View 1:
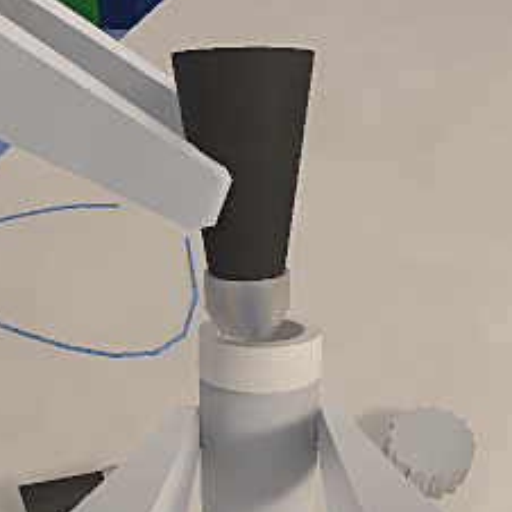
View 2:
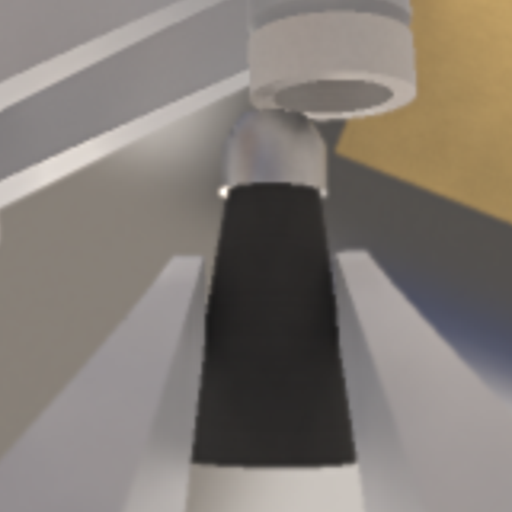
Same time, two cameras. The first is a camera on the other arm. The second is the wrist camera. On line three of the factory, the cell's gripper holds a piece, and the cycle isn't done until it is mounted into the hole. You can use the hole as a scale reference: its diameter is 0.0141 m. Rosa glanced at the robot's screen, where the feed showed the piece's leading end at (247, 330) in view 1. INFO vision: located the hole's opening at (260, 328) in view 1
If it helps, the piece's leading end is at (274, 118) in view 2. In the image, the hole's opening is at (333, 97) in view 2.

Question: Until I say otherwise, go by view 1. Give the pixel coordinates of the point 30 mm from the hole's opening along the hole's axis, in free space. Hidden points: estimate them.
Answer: (261, 134)
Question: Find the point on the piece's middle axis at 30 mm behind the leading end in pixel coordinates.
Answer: (244, 122)
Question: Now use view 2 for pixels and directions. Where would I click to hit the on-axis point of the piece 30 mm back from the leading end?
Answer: (270, 375)
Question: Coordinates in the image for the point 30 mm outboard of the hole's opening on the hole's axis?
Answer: (342, 357)
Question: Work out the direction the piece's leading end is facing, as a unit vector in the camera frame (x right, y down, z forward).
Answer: [0.02, -0.97, 0.25]
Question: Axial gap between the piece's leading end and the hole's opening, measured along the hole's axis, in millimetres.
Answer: 2 mm
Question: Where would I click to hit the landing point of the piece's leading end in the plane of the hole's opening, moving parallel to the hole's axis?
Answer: (273, 103)
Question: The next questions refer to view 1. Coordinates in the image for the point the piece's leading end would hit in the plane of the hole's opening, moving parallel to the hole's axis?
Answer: (247, 342)
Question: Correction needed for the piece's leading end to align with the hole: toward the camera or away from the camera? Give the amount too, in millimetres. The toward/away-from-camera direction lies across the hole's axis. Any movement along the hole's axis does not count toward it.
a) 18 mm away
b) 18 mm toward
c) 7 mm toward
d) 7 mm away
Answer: d
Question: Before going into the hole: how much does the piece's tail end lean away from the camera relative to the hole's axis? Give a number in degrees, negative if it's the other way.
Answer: -1.7
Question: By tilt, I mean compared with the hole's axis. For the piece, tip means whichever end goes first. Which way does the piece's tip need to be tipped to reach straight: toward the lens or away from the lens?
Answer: Toward the lens, by 1.7°.
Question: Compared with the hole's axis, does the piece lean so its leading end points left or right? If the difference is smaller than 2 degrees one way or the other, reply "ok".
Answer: ok
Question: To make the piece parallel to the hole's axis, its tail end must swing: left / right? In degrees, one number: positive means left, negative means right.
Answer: -1.1
